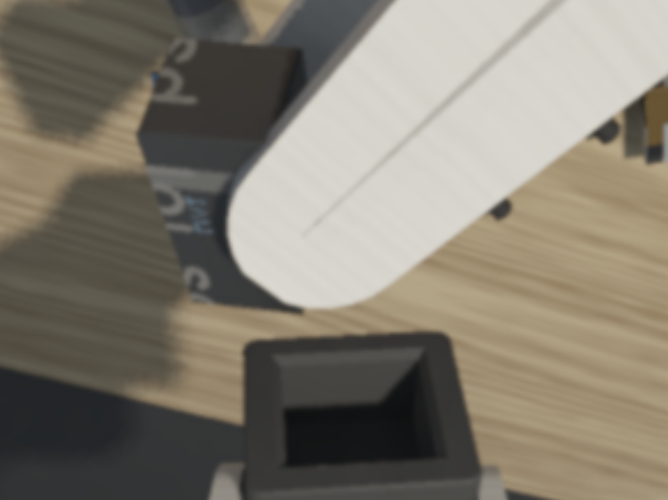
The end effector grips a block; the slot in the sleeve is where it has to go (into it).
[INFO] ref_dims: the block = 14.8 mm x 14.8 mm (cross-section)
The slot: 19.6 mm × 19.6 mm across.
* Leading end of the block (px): [260, 265]
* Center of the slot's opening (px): [355, 404]
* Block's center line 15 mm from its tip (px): [241, 182]
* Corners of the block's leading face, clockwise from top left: [221, 217], [326, 229], [303, 317], [193, 304]
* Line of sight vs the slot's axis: 47°
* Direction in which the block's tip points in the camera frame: [0.05, 0.44, 0.90]
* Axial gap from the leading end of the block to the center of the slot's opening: 12.9 mm
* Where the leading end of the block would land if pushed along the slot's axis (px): [267, 341]
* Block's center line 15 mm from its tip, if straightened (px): [252, 162]

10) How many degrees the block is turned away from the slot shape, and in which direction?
16° clockwise

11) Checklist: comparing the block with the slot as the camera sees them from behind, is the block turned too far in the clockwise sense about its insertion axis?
Yes

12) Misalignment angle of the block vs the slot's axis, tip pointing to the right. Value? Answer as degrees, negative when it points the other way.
5

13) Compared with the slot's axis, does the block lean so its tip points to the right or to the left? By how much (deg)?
5° right

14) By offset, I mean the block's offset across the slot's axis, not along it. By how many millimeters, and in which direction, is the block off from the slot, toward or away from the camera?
13.7 mm away from the camera

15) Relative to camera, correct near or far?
Near

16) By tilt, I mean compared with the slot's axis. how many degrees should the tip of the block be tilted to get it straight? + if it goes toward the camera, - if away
+15°

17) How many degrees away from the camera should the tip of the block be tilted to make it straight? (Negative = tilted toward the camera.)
-15°

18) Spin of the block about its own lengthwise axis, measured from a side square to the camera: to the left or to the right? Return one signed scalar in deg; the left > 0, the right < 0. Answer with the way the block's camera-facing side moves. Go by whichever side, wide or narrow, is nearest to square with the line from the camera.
23

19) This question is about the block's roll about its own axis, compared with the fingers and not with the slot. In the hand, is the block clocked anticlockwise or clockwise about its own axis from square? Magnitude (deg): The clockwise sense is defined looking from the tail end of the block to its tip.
17° clockwise

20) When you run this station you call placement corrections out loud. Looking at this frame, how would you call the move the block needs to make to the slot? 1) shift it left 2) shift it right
2
